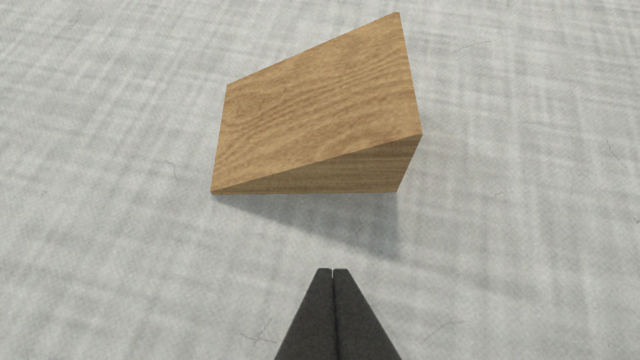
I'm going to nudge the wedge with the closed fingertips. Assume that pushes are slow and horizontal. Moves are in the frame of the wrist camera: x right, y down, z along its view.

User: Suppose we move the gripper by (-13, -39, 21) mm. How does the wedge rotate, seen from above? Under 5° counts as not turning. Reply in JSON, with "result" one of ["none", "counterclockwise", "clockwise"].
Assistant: {"result": "clockwise"}
